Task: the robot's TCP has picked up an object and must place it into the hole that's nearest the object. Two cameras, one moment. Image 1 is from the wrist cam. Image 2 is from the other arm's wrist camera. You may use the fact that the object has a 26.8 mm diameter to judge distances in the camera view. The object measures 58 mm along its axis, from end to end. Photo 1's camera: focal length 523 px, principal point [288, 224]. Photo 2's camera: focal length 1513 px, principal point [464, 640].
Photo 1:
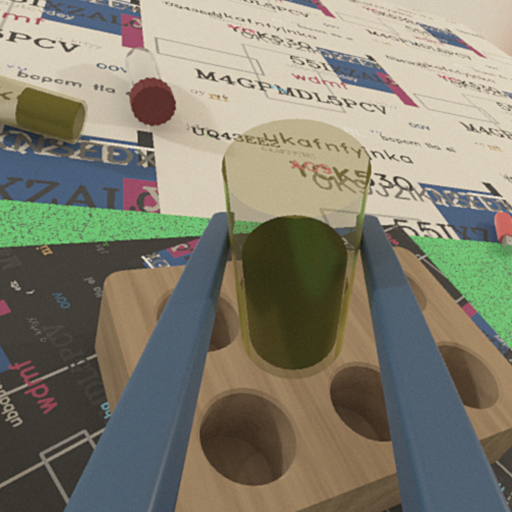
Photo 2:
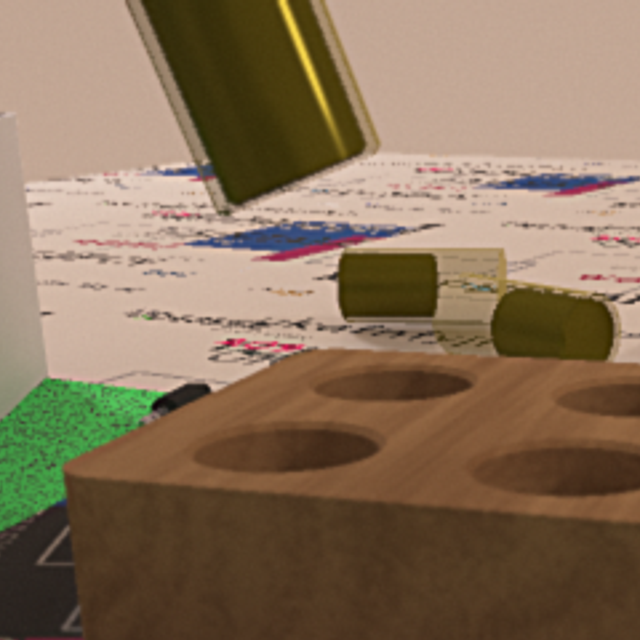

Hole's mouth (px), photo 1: [249, 433]
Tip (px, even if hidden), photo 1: [292, 332]
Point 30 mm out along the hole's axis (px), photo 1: [279, 370]
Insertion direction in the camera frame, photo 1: [-0.30, 0.78, 0.56]
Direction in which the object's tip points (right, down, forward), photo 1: [0.00, 0.67, 0.74]
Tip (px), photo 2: [301, 185]
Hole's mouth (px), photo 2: [286, 445]
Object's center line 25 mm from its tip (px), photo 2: [232, 18]
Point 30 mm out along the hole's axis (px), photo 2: [273, 250]
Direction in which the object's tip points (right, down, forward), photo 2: [0.37, 0.88, 0.30]
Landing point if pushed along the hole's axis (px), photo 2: [316, 439]
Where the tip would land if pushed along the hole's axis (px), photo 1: [253, 418]

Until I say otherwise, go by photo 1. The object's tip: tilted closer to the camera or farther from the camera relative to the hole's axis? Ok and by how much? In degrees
Farther, 17°

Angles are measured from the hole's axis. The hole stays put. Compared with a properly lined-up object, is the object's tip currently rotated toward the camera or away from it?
The tip is rotated 17° away from the camera.

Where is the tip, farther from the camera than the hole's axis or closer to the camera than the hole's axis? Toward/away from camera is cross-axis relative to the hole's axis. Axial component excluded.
Farther

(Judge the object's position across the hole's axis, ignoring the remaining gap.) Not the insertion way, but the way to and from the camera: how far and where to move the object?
5.4 mm closer to the camera

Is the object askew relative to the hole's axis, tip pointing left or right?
Right

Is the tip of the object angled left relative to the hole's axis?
No

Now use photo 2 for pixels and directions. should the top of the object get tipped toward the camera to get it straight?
yes
